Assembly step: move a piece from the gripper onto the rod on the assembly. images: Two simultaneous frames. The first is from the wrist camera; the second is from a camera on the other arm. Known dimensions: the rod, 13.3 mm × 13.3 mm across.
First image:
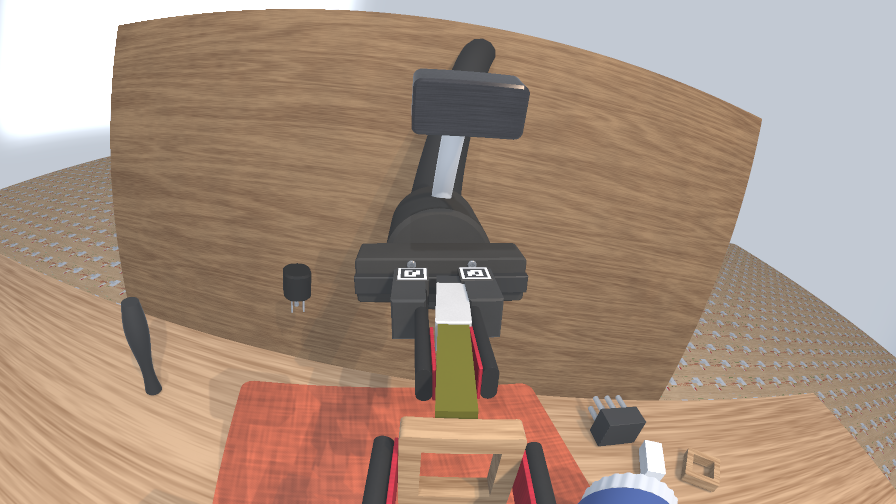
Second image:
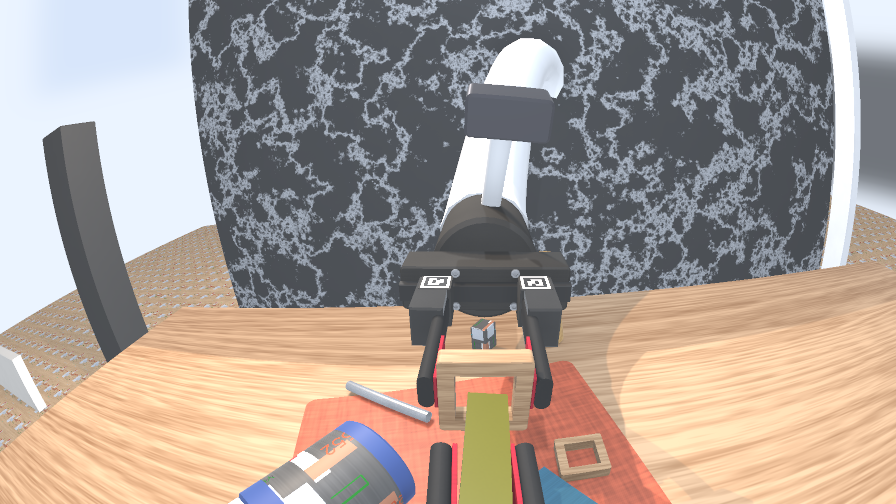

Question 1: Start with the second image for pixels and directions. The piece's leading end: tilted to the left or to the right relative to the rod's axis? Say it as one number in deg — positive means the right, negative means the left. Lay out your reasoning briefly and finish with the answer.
Leading end at [484, 399]
10 mm back along its center line: [484, 383]
If it were straight, that would be at [484, 383]
The difference has a component of 0.6 px to the left
At about 2.56 px/mm, that's 0.6 / 2.56 = 0.2 mm
Its tail end leans asin(0.2 / 10) = 1° that way, so its leading end points to the right
Answer: +1

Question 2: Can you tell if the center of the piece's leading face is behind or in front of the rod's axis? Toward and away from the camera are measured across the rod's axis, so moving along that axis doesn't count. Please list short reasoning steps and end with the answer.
The second image: leading end at [484, 399], rod at [486, 407]
The first image: leading end at [456, 456], rod at [455, 425]
Let g be the gap along the axis, d the offset away from the second image's camera, and s the offset to the right in the second image
s ≈ -0.5 mm
In the second image it looks 2.9 mm out along the axis: 0.68 g - 0.73 d = 2.9
In the first image it looks 9.8 mm out along the axis: 0.72 g + 0.69 d - 0.1 s = 9.8
Solving: g = 9.2 mm, d = 4.6 mm
Answer: behind

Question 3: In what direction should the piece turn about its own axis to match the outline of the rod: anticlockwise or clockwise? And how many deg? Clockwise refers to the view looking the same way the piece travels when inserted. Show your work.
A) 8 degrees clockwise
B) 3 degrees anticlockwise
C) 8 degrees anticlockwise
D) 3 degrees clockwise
Across its leading end, its midline runs from [437, 399] to [531, 399]
Matched to the rod, that would run from [437, 397] to [530, 401]
So it's rolled about 3° clockwise
Answer: B

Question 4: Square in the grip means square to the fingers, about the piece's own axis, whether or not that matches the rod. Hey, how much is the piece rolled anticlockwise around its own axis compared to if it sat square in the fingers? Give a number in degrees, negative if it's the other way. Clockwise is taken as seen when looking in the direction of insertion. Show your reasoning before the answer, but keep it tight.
Across its leading end, its midline runs from [437, 399] to [531, 399]
Square in the fingers, that would run from [437, 399] to [531, 399]
So it's rolled about 0°
Answer: 0
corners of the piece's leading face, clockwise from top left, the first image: [400, 415], [523, 418], [502, 487], [399, 485]
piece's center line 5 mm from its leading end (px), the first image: [457, 468]
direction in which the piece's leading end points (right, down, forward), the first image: [-0.02, -0.33, 0.94]
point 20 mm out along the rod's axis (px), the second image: [486, 372]
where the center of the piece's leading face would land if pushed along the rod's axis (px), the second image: [484, 416]
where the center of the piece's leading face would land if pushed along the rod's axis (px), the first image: [455, 435]

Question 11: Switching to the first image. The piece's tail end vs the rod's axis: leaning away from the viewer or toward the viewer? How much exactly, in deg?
0 degrees
